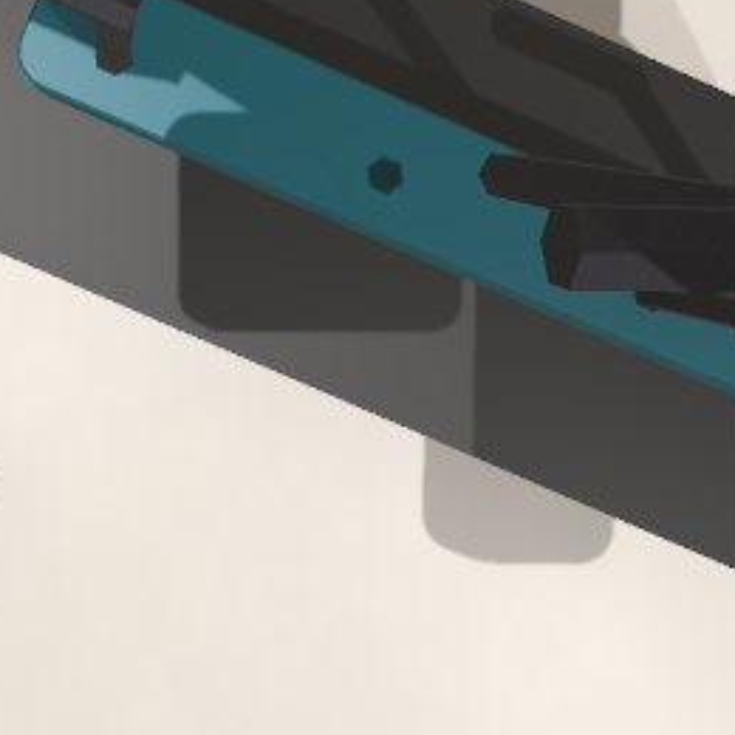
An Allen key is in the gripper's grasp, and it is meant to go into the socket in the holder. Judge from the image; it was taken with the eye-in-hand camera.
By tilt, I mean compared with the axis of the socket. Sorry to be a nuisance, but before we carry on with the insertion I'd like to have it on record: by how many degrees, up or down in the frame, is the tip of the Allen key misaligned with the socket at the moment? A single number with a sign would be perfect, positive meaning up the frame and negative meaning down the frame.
+4°

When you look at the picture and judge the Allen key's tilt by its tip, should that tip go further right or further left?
The tip should go further right.

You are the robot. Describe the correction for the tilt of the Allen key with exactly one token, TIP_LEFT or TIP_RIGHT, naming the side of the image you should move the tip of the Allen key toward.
TIP_RIGHT

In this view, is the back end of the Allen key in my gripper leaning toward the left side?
No

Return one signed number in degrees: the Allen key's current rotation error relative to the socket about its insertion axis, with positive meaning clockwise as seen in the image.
-22

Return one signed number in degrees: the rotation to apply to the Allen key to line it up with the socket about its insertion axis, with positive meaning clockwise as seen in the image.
22
